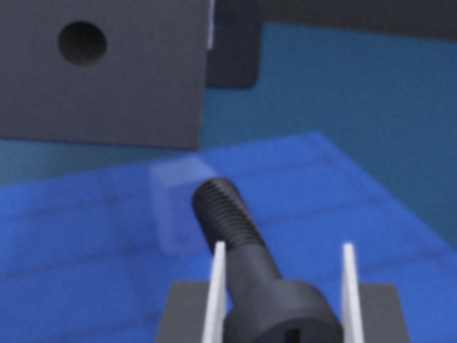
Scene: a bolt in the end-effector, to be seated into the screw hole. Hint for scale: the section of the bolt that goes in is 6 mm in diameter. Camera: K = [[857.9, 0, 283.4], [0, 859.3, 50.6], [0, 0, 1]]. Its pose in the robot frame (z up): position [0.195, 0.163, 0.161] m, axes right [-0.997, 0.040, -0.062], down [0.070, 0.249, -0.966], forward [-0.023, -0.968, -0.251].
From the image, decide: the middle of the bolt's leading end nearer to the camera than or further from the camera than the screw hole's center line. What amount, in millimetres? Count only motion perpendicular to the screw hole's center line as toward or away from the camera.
10 mm further
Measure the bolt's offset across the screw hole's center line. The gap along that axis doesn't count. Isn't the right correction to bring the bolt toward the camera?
Yes
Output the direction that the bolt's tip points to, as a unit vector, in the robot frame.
[0.26, -0.95, 0.15]
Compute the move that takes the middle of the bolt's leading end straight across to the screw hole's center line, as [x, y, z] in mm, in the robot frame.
[16.0, 1.8, 15.9]
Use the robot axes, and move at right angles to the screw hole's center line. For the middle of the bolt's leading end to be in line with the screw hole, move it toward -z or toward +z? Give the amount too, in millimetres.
16 mm +z
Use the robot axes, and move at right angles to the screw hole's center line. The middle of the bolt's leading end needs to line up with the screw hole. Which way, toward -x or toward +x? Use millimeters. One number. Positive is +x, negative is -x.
16
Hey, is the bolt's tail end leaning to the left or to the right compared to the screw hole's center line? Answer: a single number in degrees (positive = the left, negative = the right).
-15.4
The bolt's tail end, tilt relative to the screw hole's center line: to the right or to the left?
right
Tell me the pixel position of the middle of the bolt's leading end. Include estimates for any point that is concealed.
(213, 196)
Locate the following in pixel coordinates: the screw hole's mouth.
(82, 44)
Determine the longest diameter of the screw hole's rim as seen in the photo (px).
50
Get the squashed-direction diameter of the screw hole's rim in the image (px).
45
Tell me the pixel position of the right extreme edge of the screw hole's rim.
(106, 49)
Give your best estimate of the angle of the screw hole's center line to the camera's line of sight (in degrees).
22.8
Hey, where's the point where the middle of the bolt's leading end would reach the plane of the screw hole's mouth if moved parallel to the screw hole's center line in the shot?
(216, 146)
